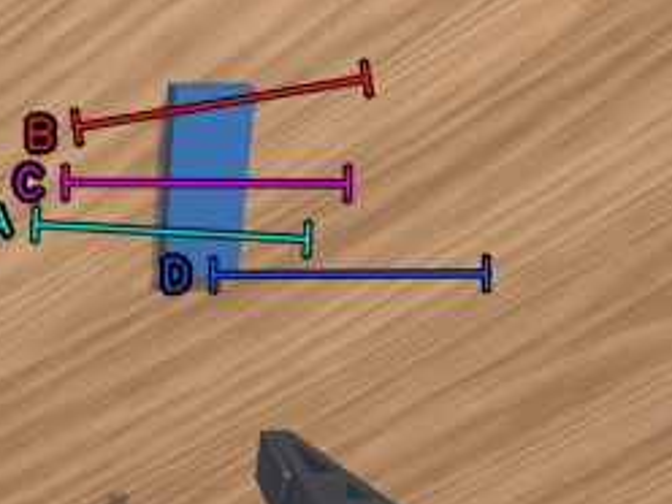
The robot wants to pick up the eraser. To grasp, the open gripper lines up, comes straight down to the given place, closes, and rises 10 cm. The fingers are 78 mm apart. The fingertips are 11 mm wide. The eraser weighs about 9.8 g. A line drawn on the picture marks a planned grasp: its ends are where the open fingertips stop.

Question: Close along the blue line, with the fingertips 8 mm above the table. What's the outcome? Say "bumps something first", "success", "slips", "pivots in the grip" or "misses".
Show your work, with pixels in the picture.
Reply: Open fingertips: (213, 274) and (486, 273)
Way in: a finger hits the eraser at (215, 275).
Answer: bumps something first
